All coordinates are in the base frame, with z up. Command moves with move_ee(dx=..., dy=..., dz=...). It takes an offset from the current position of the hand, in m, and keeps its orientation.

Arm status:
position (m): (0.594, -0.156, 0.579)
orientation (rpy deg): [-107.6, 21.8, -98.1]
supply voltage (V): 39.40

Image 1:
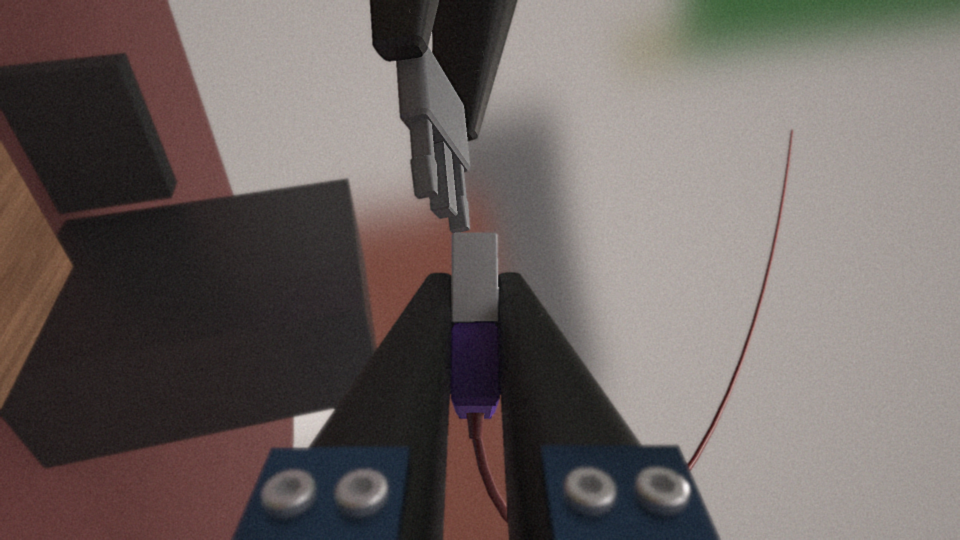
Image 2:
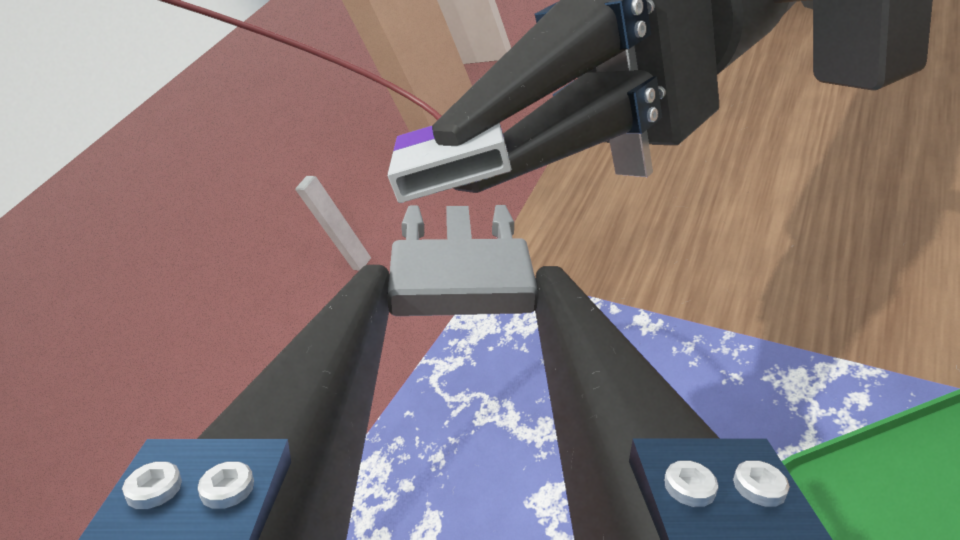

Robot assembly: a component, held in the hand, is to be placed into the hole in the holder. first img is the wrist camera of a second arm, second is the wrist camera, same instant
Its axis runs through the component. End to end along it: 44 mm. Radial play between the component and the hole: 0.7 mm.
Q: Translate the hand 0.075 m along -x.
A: move_ee(dx=-0.075, dy=0.000, dz=0.000)
